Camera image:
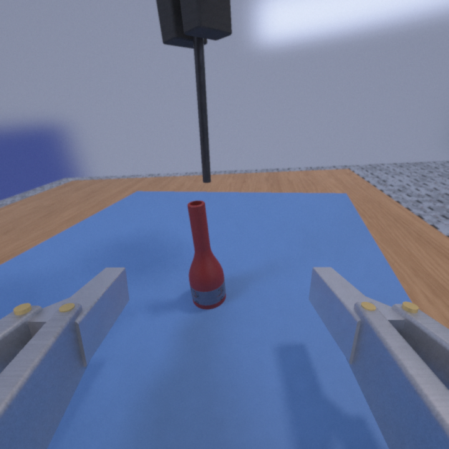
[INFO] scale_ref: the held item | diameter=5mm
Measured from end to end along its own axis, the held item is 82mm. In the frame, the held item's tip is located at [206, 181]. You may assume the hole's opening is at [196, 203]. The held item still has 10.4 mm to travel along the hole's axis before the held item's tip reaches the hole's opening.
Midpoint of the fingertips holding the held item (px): [196, 39]
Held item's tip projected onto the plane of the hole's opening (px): [208, 198]
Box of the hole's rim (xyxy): [189, 201, 202, 205]
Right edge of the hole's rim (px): [202, 202]
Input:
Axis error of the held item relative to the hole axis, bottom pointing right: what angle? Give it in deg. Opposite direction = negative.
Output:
-3
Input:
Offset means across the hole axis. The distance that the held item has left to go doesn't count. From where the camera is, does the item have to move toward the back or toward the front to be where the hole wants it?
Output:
front
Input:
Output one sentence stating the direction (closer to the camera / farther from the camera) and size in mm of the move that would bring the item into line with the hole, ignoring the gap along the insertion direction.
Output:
Move it 6.7 mm closer to the camera.
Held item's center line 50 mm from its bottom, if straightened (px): [195, 85]
